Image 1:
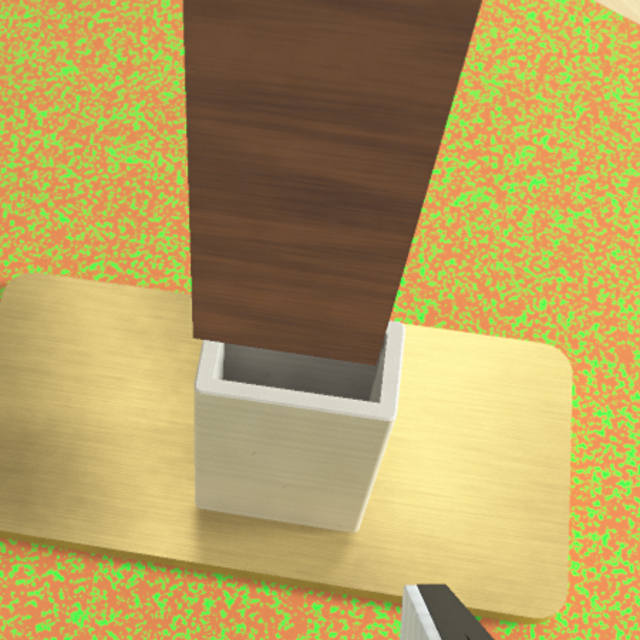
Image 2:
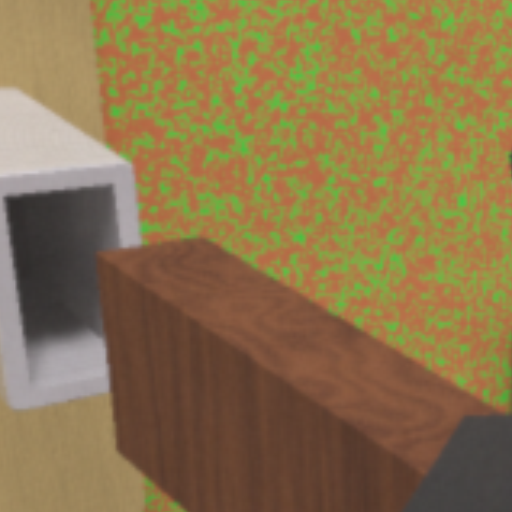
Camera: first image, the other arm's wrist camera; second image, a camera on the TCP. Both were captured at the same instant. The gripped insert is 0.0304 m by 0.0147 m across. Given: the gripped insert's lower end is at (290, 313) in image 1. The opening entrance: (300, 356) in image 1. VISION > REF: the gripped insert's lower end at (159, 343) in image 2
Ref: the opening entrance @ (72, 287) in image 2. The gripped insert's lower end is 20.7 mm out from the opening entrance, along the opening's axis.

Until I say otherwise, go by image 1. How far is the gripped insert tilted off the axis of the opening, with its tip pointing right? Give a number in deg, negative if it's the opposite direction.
0
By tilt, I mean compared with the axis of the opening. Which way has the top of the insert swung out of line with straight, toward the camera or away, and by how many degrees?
Toward the camera, 3°
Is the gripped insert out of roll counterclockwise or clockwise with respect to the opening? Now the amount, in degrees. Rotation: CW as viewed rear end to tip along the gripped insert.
0°
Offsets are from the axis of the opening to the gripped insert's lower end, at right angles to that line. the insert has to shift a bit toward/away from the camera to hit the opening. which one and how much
away, 5 mm
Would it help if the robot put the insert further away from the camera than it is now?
Yes
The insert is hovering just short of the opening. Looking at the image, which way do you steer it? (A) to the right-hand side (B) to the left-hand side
A
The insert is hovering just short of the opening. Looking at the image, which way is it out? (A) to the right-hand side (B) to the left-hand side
B
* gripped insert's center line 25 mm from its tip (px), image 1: (301, 227)
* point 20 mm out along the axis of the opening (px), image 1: (310, 294)
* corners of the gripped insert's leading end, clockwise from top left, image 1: (208, 263), (386, 289), (376, 365), (192, 338)
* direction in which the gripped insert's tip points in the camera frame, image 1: [0.03, 0.41, 0.91]
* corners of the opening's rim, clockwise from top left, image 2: (3, 196), (113, 183), (134, 369), (31, 390)
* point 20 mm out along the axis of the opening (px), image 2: (120, 330)
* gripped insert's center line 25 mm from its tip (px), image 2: (241, 403)
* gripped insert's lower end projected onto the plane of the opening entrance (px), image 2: (107, 299)
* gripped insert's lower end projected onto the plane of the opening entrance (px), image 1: (282, 375)
